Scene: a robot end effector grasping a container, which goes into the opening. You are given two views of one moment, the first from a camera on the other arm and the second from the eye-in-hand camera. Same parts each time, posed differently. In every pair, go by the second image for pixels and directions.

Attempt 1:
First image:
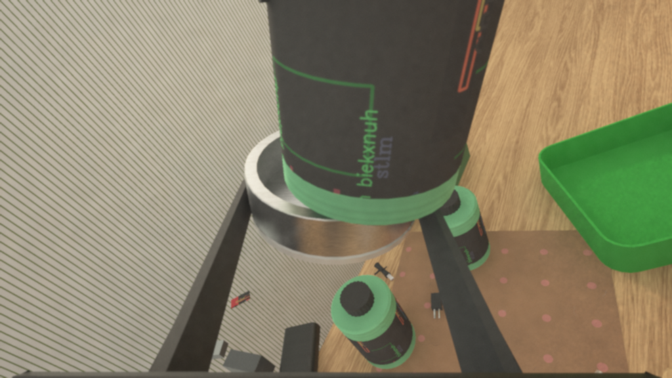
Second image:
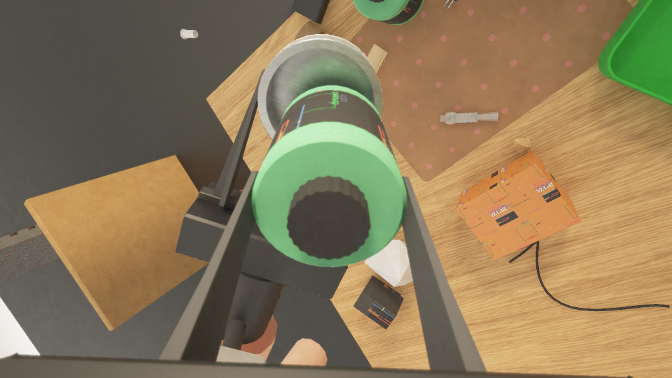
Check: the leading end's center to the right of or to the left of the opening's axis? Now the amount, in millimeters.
Right, 8.3 mm

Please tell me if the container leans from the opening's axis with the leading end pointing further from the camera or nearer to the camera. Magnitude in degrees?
0 deg
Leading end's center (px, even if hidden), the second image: [331, 137]
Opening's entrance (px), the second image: [320, 106]
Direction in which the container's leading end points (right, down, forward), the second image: [0.02, -0.49, 0.87]

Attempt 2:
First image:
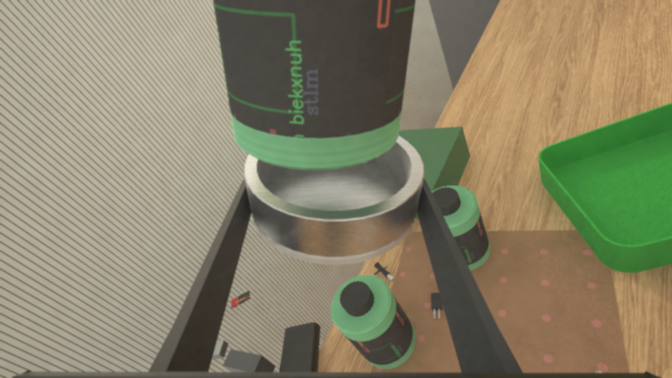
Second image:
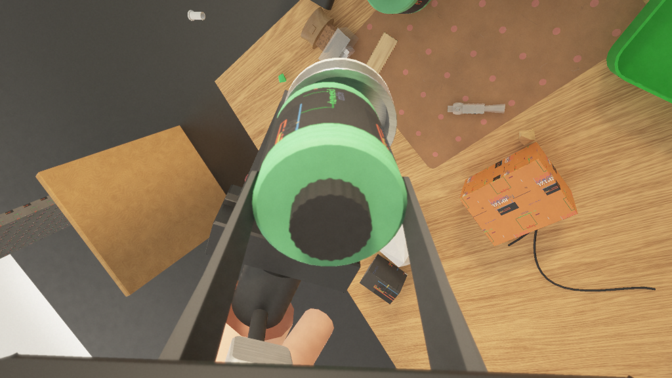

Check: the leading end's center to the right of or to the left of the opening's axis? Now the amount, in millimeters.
Left, 6.8 mm

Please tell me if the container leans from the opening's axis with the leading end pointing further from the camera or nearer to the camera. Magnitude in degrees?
Further, 4 deg
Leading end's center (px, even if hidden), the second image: [327, 134]
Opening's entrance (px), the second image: [338, 127]
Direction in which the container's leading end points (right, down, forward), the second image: [-0.02, -0.52, 0.85]

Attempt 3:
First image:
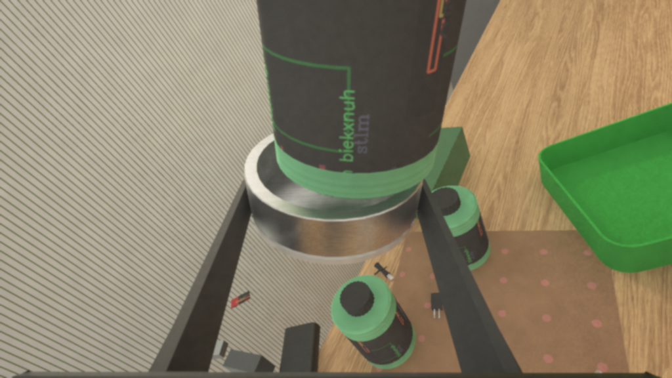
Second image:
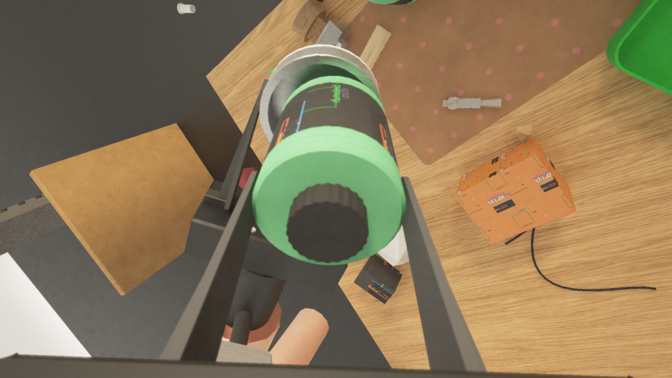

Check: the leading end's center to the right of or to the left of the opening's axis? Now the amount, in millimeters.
Right, 7.8 mm

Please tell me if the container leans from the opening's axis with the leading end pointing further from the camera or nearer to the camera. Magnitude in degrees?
0 deg
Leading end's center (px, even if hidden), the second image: [333, 128]
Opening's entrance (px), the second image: [321, 118]
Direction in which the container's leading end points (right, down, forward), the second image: [0.03, -0.58, 0.82]
